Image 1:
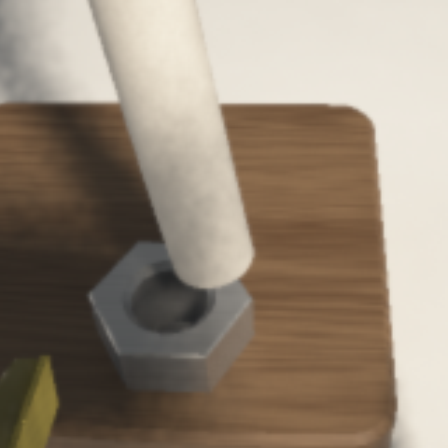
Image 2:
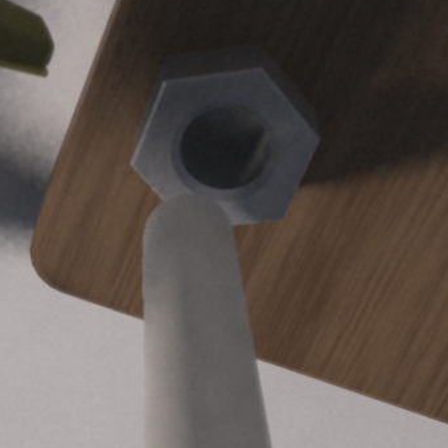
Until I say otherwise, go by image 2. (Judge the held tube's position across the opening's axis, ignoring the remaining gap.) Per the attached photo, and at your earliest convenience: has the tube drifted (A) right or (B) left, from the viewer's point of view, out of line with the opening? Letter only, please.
B

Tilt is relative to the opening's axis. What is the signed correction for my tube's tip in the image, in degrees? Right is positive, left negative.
3°

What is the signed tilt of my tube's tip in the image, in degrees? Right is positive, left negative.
-3°

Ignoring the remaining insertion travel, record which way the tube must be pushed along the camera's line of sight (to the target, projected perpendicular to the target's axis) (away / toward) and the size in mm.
Toward, 6.7 mm

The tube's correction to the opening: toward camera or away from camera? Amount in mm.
Toward camera, 6.7 mm.

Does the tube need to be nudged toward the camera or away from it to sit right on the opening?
Toward it

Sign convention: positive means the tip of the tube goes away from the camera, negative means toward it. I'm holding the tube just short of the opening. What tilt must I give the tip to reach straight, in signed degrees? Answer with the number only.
-7

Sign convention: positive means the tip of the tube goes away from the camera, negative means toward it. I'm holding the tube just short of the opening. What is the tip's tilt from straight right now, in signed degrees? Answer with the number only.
7
